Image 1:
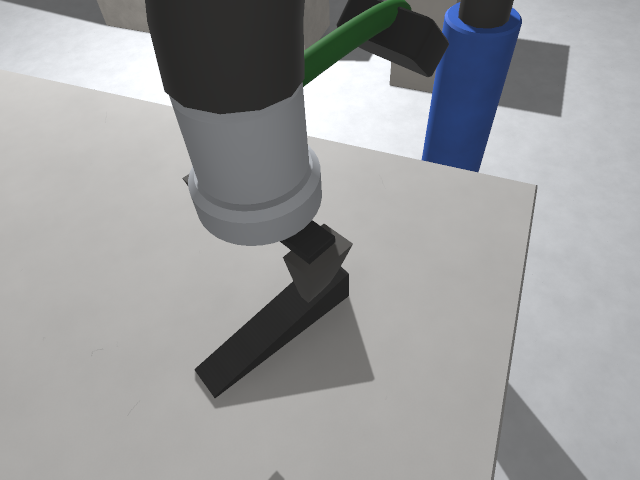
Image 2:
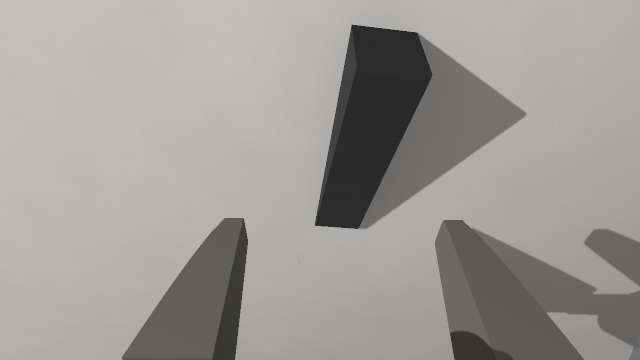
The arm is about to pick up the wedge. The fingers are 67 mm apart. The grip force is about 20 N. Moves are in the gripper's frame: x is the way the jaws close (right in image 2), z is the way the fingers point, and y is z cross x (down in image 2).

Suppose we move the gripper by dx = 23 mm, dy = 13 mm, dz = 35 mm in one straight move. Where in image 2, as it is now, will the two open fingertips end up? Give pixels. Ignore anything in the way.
[313, 183] and [469, 185]

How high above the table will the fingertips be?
27 mm

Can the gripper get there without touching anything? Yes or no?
Yes

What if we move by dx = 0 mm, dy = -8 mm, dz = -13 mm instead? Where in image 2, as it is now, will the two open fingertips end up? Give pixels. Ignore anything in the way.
[237, 248] and [452, 250]

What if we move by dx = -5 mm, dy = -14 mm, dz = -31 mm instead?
[207, 290] and [457, 292]
